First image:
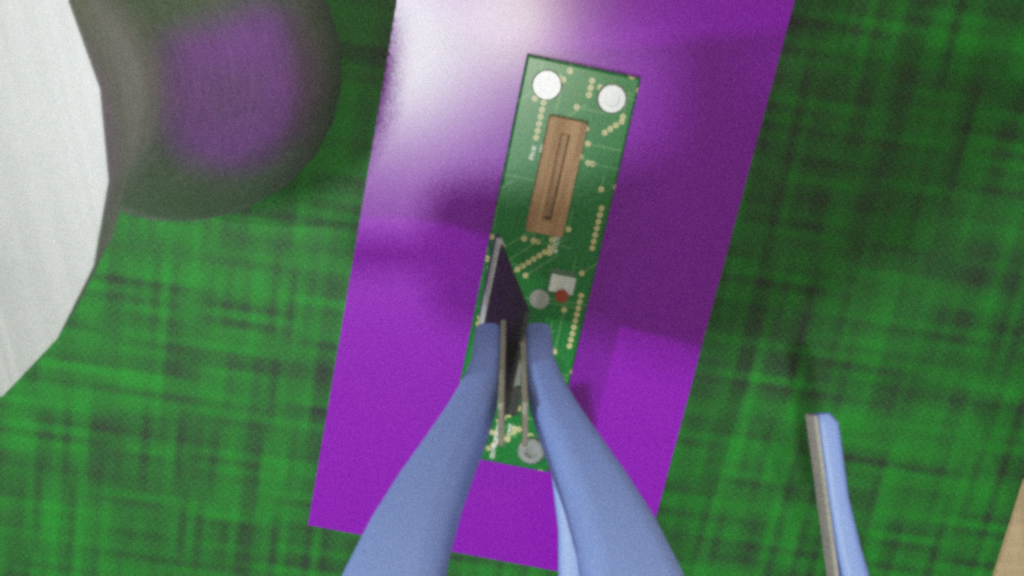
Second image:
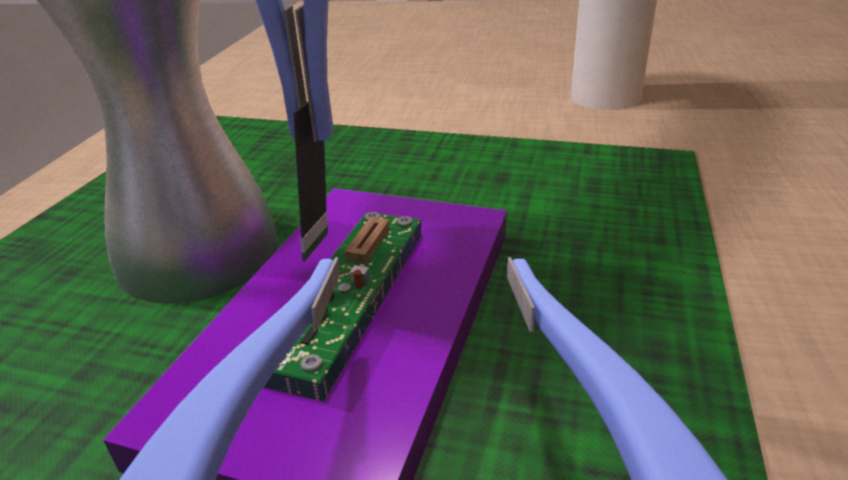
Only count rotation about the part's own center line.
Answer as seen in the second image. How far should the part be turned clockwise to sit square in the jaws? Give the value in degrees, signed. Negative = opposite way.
-12
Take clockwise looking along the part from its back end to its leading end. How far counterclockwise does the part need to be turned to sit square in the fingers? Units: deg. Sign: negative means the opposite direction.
12
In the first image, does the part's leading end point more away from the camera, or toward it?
Away
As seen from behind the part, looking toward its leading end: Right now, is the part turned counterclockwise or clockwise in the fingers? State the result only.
Clockwise
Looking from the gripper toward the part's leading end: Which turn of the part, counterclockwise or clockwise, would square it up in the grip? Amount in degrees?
Counterclockwise, 12°
